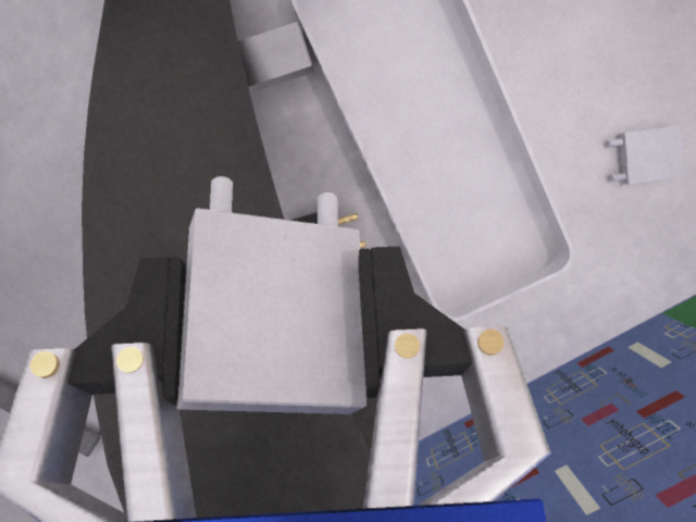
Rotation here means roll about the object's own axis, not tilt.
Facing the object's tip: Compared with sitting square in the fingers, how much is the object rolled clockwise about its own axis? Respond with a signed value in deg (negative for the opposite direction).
-20.4

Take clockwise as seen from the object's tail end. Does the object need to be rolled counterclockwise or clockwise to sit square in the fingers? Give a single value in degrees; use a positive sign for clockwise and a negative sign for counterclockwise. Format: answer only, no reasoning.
-20.4

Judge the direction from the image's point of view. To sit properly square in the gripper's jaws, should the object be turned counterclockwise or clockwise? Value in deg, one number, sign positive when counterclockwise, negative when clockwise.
20.4

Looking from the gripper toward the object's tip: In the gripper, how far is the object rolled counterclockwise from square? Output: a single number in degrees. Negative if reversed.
-20.4
